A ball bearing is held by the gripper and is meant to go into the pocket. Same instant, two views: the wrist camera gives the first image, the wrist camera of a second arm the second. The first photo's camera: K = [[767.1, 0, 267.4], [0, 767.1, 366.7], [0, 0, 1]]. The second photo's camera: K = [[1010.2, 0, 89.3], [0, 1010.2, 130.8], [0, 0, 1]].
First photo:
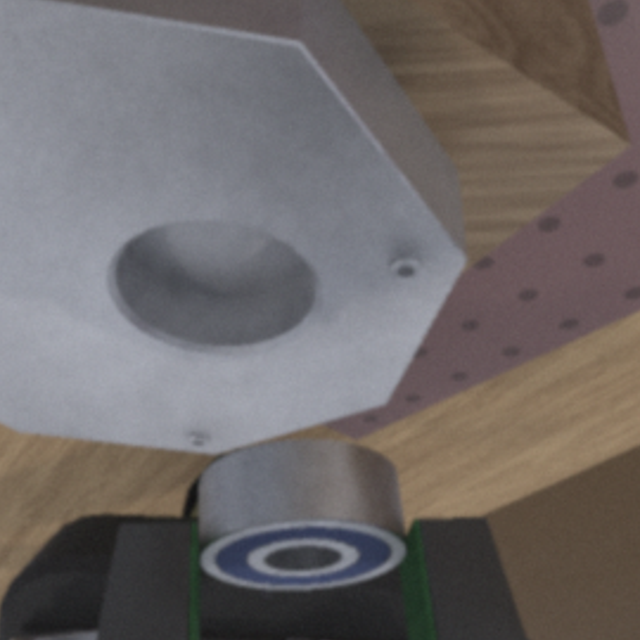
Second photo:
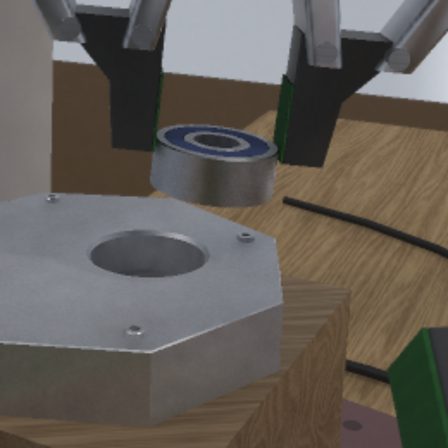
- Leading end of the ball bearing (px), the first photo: (298, 484)
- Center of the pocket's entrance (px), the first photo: (215, 295)
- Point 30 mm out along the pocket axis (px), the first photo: (191, 496)
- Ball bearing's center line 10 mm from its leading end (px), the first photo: (302, 554)
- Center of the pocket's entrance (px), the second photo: (147, 252)
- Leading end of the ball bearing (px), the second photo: (210, 186)
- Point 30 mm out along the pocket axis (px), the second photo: (150, 133)
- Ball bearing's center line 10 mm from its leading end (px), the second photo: (216, 143)
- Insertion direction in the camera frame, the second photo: [0.00, 0.96, 0.27]
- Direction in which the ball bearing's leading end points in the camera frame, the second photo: [-0.09, 0.96, 0.27]
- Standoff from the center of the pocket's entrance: 21.5 mm
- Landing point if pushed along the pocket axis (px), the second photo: (207, 275)
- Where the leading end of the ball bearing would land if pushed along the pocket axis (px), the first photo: (303, 355)

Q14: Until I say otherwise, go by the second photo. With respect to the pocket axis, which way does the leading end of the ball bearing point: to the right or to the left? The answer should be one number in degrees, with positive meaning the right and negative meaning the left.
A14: -5

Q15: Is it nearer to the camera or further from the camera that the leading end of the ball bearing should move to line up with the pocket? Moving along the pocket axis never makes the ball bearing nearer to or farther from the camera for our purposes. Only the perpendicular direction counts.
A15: Further

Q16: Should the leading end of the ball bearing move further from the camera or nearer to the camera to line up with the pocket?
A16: Further
